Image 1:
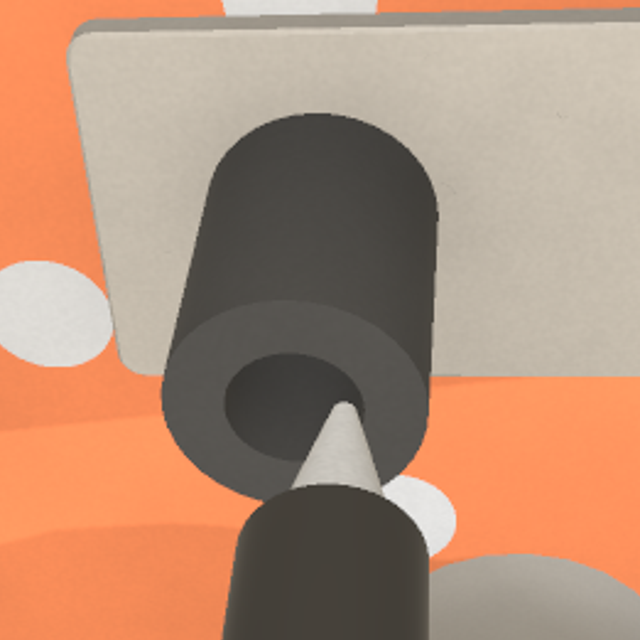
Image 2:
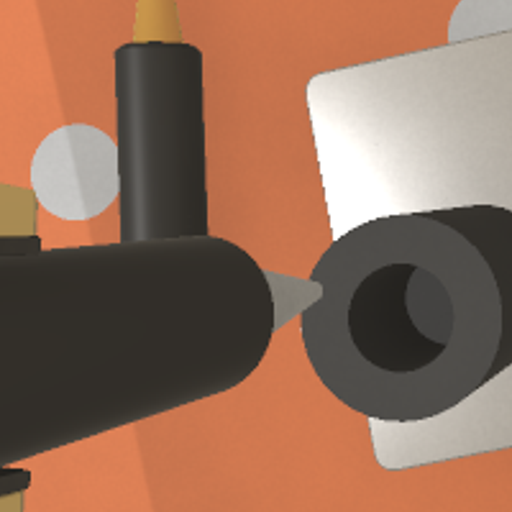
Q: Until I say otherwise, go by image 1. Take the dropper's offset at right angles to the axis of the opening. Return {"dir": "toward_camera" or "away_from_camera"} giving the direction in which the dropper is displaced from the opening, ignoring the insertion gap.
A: {"dir": "toward_camera"}
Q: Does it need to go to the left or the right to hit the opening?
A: left
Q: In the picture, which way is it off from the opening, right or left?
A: right
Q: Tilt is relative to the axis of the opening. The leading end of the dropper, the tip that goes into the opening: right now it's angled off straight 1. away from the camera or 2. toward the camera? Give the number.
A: 1
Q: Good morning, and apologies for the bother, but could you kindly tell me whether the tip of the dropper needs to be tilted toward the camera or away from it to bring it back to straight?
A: Toward
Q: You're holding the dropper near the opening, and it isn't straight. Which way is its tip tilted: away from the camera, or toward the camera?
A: away
